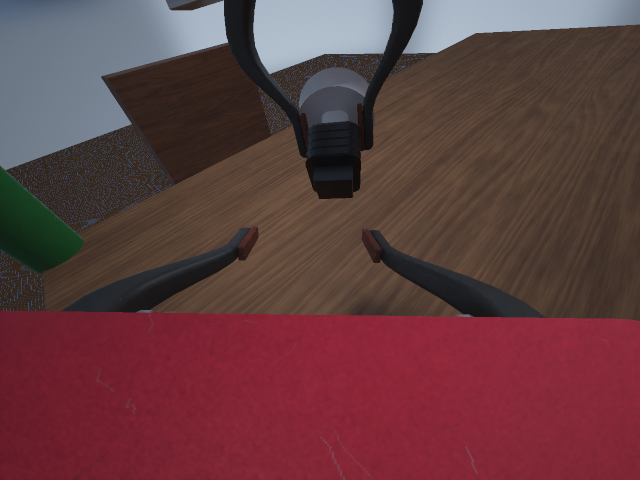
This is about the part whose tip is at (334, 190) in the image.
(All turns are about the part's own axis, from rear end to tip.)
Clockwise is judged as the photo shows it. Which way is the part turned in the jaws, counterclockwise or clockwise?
clockwise

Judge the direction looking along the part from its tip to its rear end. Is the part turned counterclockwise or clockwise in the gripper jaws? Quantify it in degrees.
clockwise, 5°

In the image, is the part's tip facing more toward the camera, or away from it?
toward
